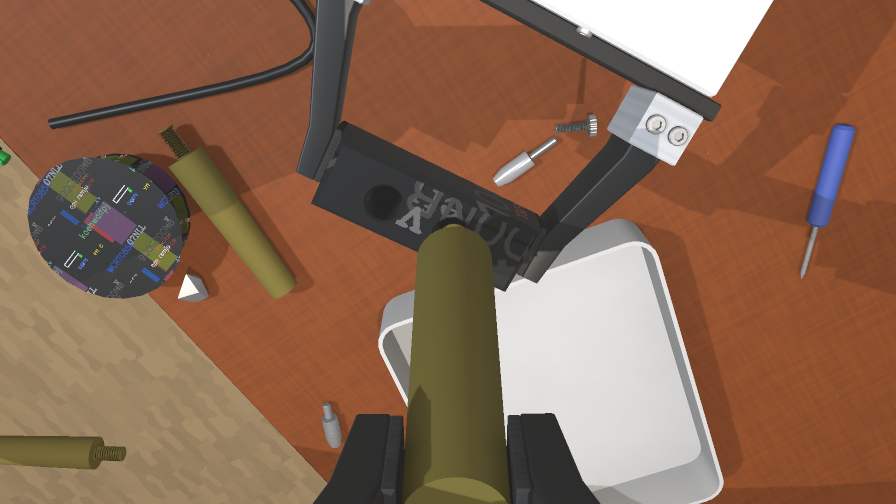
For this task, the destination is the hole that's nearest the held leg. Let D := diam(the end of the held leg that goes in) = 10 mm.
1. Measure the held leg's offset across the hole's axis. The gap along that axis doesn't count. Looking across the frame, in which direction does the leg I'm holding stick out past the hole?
To the right.

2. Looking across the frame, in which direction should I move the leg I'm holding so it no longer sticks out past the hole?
To the left.

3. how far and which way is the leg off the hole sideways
1 mm right

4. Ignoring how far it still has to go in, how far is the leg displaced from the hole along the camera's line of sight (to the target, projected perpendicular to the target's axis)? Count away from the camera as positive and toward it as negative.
-1 mm

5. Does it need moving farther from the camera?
Yes.

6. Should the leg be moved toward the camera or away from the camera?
away from the camera
